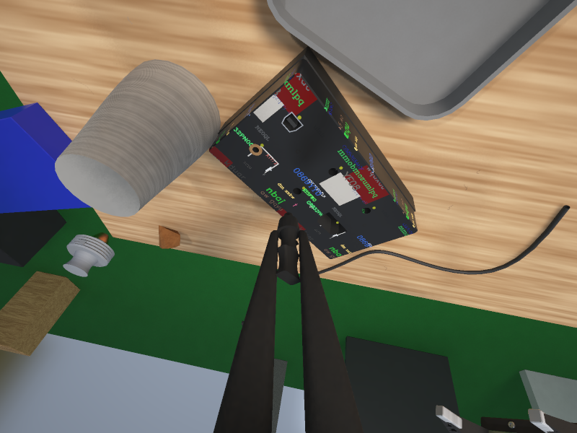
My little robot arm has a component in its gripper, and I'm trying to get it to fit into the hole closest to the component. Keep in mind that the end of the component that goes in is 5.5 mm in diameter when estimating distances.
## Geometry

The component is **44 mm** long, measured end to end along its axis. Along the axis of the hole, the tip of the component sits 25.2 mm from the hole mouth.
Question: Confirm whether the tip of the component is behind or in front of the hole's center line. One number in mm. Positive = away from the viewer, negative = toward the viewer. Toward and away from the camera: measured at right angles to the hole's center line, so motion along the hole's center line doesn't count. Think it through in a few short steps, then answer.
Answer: Tip at (288, 215), hole at (297, 191)
Gap along the axis ≈ 25.2 mm
Pushed straight in, it lands at (294, 188)
Its miss has a component of 2.5 px toward the viewer
Scale that way ≈ 1.11 px/mm
Offset = 2.5 / 1.11 = 2.3 mm
Answer: -2.3
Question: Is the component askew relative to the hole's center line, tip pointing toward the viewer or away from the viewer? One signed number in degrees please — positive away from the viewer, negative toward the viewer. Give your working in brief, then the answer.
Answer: If it were straight, the component would be seen about 48° from end-on
It's seen about 45° from end-on
Its back end leans 48 - 45 = 3° toward the viewer, so its tip points away from the viewer
Answer: 3
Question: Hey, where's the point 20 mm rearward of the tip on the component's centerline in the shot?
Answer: (288, 240)
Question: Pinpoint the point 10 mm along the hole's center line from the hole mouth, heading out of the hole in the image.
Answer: (294, 201)
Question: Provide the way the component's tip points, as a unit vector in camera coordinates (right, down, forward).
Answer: [0.00, -0.71, 0.71]
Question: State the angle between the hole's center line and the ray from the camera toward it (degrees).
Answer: 43 degrees
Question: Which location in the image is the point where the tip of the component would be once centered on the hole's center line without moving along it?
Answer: (290, 218)
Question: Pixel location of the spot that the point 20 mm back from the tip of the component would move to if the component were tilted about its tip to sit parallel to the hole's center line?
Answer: (282, 241)
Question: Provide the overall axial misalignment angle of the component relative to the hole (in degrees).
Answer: 10 degrees
